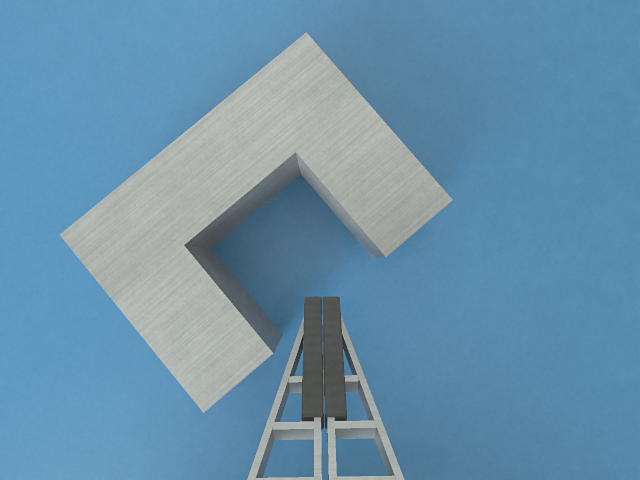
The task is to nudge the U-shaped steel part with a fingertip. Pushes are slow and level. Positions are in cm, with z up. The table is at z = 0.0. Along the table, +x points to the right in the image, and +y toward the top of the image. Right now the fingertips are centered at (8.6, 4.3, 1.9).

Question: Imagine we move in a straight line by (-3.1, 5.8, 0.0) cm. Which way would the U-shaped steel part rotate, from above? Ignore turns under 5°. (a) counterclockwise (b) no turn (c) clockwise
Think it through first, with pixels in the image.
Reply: The push goes from (322, 304) to (218, 112).
In the image, it goes mostly up.
The center of mass is at (253, 211). Projected to the push's height, it's at (250, 208).
The push's line passes right of the center of mass.
Pushing up, right of the center of mass, turns it counterclockwise.
Answer: a

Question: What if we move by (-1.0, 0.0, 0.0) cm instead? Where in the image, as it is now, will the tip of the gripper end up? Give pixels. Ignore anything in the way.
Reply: (288, 304)
